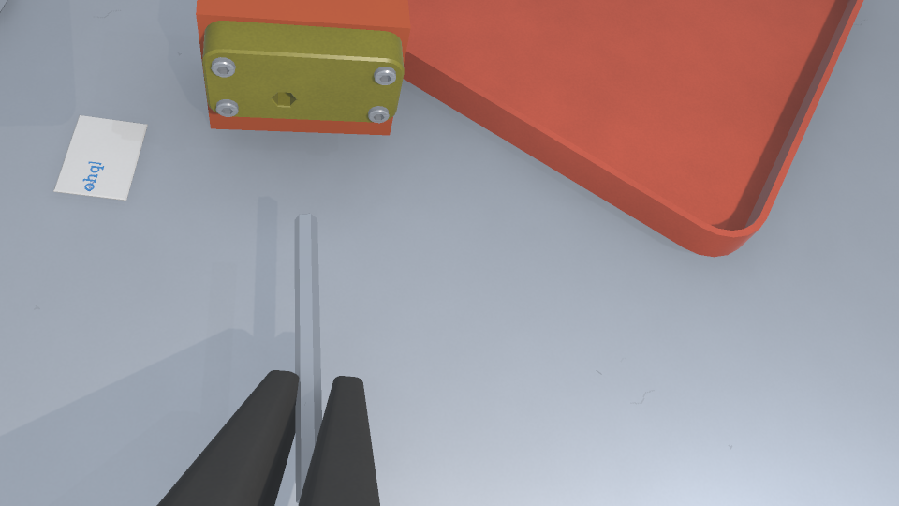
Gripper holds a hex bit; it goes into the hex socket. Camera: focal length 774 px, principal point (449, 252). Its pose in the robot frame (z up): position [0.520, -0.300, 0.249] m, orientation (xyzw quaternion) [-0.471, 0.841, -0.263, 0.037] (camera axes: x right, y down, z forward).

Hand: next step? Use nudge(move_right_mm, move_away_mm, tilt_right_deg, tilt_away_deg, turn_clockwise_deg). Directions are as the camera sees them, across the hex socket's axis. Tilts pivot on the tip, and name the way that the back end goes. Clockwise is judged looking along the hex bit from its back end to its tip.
nudge(-5.8, 3.5, 0, 2, 8)
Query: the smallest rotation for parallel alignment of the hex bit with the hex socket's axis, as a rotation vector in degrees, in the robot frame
[-1, -2, 0]
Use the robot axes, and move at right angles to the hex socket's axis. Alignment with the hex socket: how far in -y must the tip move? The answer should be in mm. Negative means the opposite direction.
-5
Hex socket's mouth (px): (284, 99)
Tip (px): (306, 218)
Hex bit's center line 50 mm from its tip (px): (308, 401)
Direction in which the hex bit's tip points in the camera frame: [-0.10, -0.86, 0.49]
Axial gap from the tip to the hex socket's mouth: 42 mm
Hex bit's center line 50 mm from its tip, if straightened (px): (307, 404)
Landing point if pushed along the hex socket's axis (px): (304, 92)
